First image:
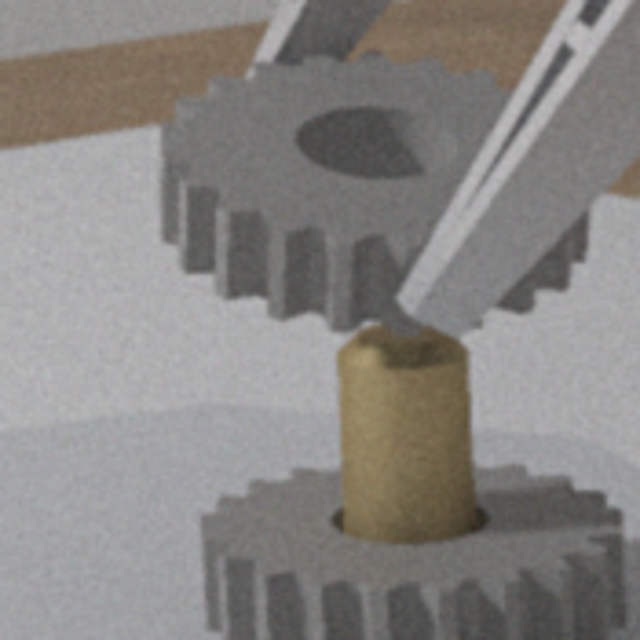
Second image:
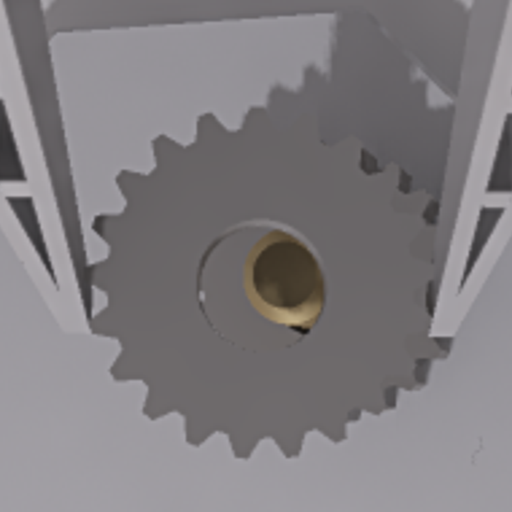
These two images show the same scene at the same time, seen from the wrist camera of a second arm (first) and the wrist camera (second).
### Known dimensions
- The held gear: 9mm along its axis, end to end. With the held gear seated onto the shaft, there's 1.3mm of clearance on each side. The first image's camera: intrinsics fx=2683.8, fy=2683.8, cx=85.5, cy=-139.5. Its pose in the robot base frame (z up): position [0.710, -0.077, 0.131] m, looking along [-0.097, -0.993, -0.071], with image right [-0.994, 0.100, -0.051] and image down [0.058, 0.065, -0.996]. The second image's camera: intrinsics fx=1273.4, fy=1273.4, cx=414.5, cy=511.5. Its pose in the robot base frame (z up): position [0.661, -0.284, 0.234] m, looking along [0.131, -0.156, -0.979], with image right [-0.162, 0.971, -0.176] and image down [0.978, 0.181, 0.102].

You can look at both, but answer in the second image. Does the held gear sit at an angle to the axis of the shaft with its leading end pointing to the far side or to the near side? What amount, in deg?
17° to the far side
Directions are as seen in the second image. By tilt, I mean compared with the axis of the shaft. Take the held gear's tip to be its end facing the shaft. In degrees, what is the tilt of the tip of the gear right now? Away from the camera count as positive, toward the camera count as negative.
+17°
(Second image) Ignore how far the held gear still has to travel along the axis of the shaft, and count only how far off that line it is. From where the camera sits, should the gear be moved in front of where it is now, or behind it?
behind
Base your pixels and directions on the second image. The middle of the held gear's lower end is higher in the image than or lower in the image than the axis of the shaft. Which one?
lower
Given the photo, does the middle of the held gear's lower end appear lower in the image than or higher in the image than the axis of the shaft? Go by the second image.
lower
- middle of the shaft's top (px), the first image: (401, 332)
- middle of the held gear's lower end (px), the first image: (371, 226)
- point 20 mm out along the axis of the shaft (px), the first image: (393, 132)
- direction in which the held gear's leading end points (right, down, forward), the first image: [-0.01, 0.94, 0.35]
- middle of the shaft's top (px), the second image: (284, 274)
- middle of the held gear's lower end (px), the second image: (262, 289)
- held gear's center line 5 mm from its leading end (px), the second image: (262, 287)
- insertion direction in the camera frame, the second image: [0.18, -0.10, 0.98]
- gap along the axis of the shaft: 10.9 mm
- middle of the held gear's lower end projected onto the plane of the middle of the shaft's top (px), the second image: (285, 295)
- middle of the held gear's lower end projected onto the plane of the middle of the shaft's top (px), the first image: (376, 335)
